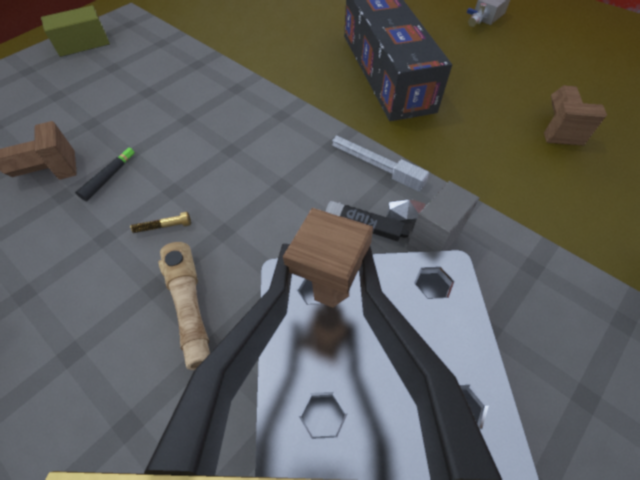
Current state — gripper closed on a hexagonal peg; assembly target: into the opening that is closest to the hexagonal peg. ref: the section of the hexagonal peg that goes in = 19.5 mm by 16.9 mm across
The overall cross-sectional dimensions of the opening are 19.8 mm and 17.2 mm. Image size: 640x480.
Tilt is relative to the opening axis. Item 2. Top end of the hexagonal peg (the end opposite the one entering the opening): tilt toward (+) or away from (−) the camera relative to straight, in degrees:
-2°
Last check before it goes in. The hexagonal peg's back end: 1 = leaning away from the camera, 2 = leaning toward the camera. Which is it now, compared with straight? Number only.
1
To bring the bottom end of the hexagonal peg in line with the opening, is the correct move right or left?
Left
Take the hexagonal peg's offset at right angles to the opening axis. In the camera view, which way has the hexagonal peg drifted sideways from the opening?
To the right
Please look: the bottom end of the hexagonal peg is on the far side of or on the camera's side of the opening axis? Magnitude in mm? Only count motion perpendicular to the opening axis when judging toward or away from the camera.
Camera's side, 9.3 mm
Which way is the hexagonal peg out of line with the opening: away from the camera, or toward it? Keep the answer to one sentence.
It is out of line toward the camera.
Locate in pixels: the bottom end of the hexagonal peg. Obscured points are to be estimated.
[330, 290]
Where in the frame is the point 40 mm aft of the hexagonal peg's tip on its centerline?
[328, 242]
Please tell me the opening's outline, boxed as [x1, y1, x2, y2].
[298, 273, 333, 302]
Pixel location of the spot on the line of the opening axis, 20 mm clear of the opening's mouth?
[316, 269]
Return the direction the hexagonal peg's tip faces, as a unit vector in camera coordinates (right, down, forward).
[0.04, 0.56, 0.83]
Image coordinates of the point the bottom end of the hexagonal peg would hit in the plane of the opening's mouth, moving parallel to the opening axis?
[330, 304]
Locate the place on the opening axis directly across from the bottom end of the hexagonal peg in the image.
[316, 273]
